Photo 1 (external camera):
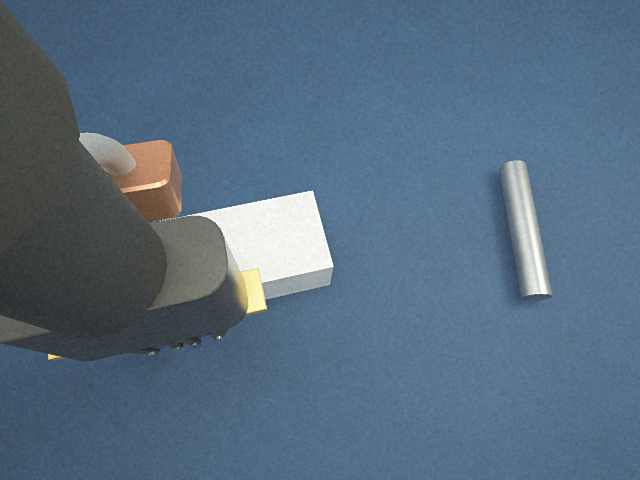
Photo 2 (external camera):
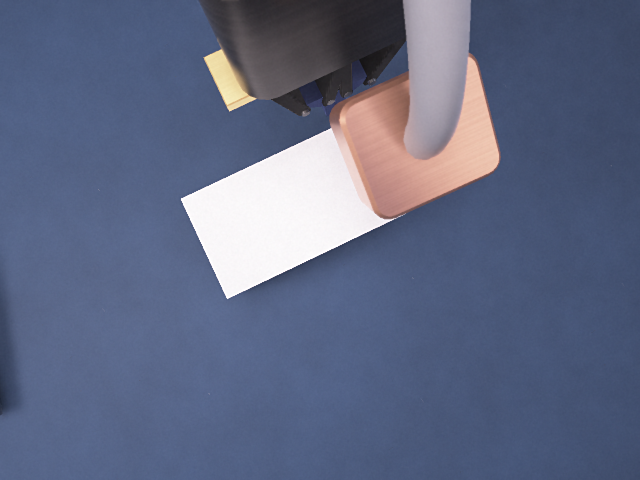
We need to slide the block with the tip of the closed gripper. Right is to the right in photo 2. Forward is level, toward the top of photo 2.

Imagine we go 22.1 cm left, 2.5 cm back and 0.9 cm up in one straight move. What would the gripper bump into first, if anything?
Nothing
